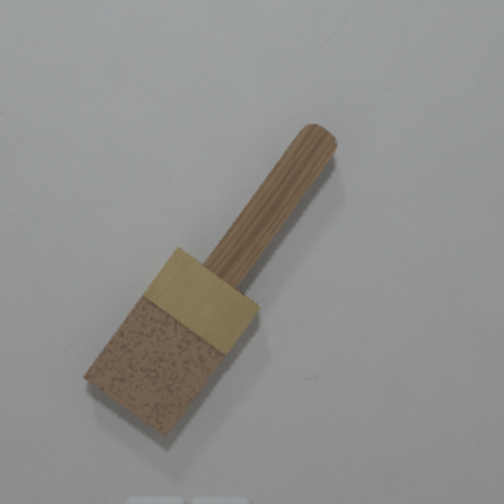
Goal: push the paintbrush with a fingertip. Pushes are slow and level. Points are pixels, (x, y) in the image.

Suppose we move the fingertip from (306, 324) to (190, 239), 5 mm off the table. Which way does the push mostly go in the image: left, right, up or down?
left

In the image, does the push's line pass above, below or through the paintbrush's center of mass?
Above it

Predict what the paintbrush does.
It slides, and turns counterclockwise by about 40° (seen from above).
